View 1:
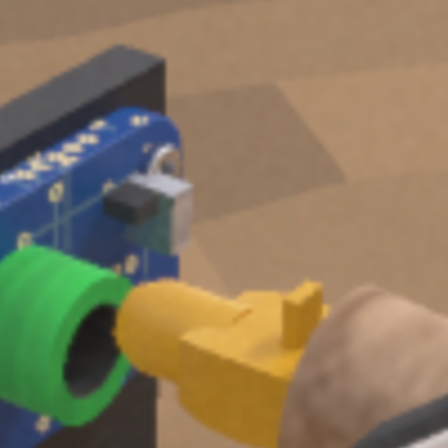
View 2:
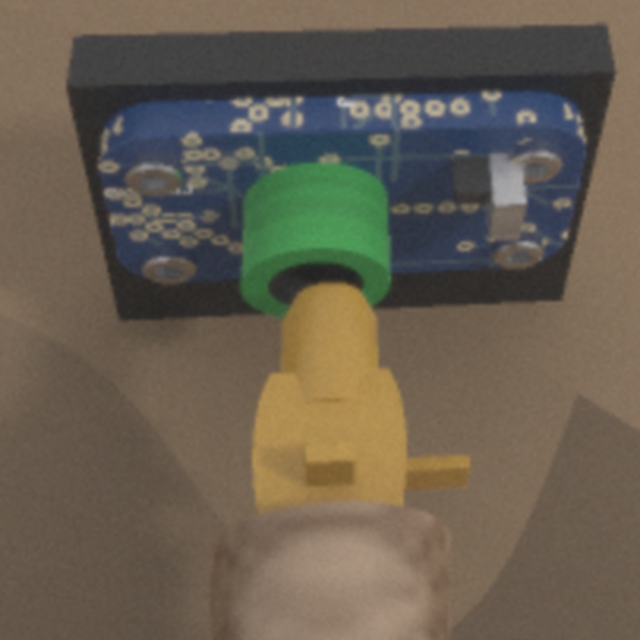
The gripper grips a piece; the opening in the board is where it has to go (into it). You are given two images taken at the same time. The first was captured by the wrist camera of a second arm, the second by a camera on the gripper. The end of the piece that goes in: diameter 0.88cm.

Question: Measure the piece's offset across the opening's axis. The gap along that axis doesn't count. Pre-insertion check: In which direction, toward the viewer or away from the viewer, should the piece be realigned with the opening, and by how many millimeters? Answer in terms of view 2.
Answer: Away from the viewer, 4.2 mm
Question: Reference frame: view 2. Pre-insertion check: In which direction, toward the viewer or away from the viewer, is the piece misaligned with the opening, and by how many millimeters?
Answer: Toward the viewer, 4.2 mm
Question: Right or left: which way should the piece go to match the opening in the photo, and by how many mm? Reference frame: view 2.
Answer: Left, 1.3 mm
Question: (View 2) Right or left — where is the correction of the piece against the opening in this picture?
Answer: Left
